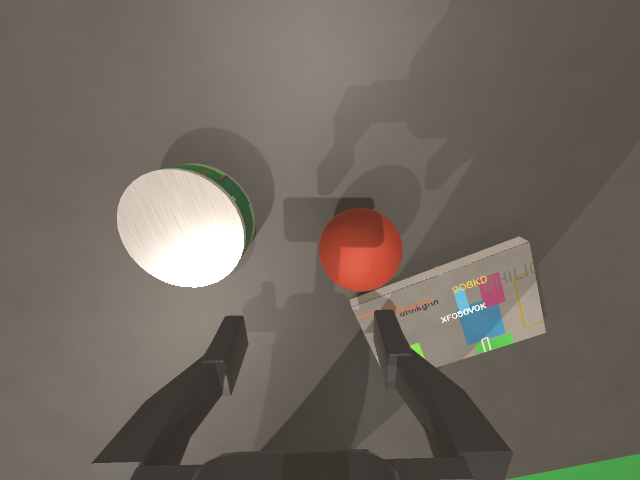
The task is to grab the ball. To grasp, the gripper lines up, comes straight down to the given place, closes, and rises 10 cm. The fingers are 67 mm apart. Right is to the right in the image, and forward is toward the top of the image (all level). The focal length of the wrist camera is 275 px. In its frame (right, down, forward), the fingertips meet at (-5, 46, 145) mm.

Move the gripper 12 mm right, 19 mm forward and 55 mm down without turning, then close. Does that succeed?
No

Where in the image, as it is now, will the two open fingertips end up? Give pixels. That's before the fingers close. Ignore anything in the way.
(281, 254) and (379, 250)

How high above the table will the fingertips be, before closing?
38 mm

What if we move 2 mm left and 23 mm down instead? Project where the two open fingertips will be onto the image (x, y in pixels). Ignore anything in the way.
(252, 305) and (362, 300)

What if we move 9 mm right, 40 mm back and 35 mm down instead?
(277, 343) and (372, 340)
